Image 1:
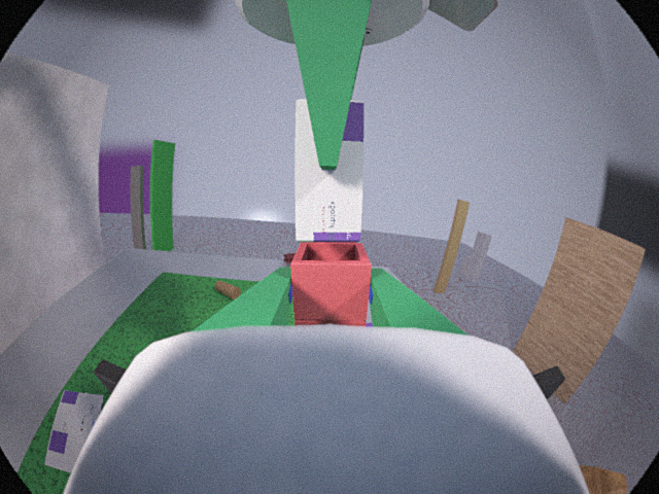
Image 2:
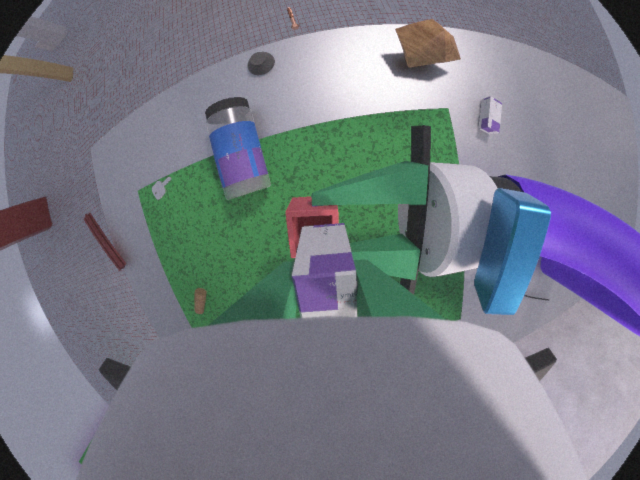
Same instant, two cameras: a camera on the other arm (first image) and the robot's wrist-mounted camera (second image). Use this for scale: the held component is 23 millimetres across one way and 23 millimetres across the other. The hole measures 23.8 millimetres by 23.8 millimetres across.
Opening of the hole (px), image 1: [331, 251]
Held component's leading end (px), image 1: [327, 235]
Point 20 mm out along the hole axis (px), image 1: [331, 206]
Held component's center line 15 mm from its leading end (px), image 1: [327, 198]
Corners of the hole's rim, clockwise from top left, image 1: [307, 243], [355, 244], [361, 261], [301, 260]
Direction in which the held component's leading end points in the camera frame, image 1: [-0.01, 0.95, 0.32]
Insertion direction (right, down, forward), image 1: [-0.01, 0.95, 0.32]
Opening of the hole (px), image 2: [313, 234]
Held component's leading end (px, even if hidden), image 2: [325, 243]
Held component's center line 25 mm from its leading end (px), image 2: [325, 265]
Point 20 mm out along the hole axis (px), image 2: [311, 249]
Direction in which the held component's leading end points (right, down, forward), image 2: [0.00, -0.44, 0.90]
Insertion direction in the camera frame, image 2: [0.00, -0.44, 0.90]
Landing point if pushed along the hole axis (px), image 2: [325, 236]
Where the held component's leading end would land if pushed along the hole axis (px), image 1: [327, 256]
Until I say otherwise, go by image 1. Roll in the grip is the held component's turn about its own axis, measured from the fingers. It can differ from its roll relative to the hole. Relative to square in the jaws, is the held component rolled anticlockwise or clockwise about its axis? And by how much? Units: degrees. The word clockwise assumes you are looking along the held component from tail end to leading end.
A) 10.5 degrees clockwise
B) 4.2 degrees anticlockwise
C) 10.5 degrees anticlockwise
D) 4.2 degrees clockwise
B
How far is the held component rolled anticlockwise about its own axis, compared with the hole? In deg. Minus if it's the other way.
2.9
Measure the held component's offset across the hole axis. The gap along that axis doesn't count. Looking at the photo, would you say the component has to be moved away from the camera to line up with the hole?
Yes
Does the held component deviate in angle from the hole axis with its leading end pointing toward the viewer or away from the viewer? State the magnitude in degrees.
0.0 degrees
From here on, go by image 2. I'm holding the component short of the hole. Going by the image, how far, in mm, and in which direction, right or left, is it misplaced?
7.1 mm, right
